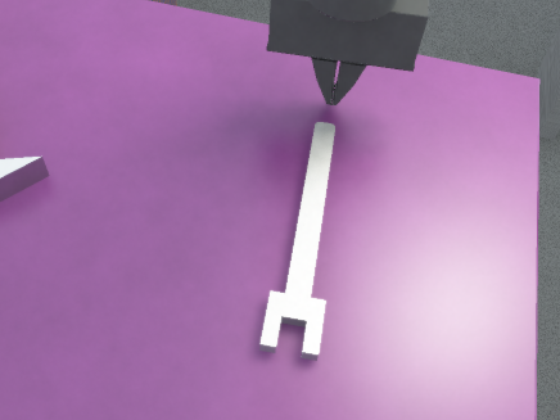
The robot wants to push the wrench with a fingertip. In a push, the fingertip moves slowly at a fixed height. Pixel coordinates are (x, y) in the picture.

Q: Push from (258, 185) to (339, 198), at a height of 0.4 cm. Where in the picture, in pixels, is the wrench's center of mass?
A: (307, 235)

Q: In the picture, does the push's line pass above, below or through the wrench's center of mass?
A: Above it

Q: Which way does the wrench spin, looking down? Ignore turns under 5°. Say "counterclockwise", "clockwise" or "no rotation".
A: clockwise
